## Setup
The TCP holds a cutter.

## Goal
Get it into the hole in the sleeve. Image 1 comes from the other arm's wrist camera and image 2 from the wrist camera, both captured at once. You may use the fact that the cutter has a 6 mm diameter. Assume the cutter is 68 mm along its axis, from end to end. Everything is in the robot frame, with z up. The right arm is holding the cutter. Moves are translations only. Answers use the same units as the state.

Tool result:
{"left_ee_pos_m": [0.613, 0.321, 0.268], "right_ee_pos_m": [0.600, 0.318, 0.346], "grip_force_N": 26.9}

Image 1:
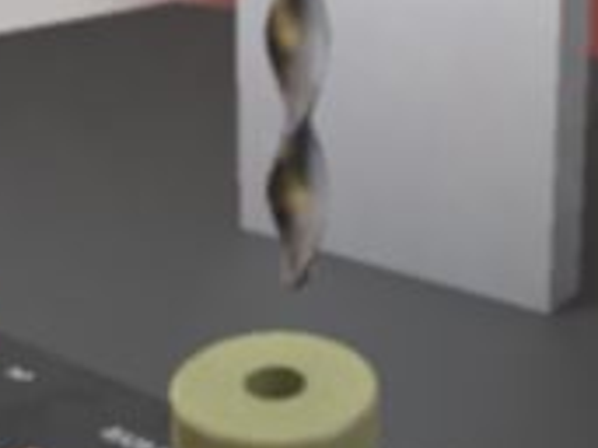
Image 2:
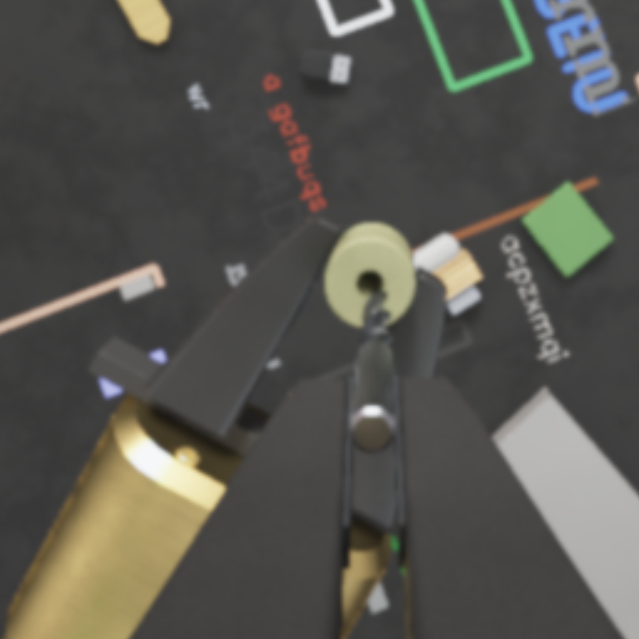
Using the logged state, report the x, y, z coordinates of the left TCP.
[0.613, 0.321, 0.268]

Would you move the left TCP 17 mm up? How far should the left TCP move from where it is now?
[0.000, 0.000, 0.017]
